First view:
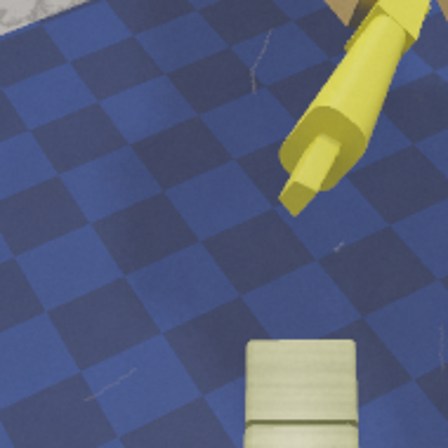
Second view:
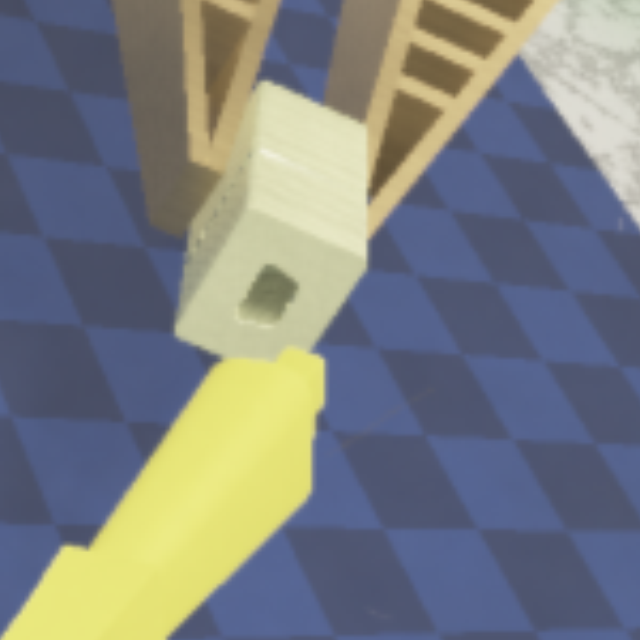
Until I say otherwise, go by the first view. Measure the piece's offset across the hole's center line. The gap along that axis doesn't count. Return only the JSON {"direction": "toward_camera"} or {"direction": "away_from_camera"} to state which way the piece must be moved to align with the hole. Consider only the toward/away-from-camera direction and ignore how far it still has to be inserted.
{"direction": "away_from_camera"}
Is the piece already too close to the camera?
Yes
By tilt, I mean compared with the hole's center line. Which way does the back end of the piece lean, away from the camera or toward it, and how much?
Away from the camera, 6 degrees.
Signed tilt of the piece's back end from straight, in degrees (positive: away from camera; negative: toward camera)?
+6°
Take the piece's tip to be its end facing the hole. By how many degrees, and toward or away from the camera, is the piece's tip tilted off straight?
6 degrees, toward the camera.
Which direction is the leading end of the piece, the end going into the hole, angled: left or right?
left
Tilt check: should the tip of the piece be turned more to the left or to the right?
right
